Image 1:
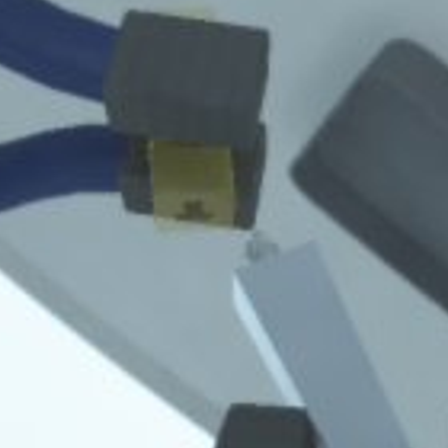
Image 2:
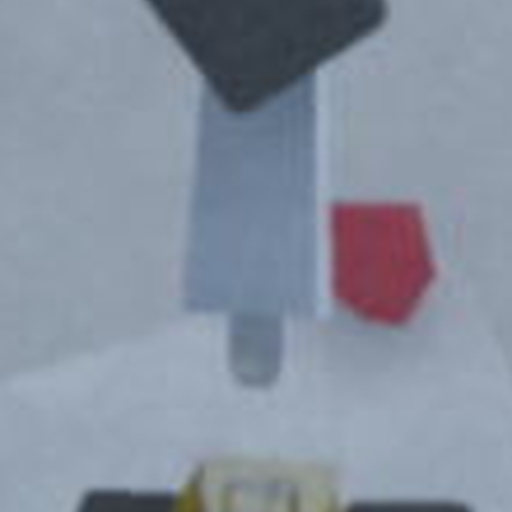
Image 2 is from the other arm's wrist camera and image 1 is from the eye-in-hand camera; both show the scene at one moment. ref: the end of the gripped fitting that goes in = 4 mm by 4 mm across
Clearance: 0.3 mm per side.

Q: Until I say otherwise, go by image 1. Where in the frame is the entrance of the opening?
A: [194, 211]

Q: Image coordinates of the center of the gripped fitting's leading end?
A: [255, 235]

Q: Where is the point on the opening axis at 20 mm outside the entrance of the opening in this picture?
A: [213, 371]

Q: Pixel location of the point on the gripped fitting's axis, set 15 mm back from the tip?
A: [310, 347]

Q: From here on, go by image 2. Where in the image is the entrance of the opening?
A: [260, 484]

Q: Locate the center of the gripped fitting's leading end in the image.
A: [257, 387]

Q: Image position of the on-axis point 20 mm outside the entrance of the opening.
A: [256, 189]

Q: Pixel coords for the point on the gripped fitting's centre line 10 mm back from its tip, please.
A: [261, 243]

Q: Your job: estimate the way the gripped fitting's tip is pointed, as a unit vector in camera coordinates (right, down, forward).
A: [-0.02, 0.98, -0.22]

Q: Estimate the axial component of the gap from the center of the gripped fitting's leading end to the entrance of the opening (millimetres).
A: 4

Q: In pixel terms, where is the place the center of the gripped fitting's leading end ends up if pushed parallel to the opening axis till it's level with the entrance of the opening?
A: [258, 447]

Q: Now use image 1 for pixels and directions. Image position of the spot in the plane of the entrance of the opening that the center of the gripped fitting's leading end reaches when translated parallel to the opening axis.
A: [251, 202]

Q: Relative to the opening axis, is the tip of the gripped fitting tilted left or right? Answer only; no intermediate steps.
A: left

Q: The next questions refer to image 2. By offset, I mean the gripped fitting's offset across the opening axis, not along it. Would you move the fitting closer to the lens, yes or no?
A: Yes

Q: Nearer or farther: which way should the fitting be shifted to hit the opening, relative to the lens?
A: Nearer
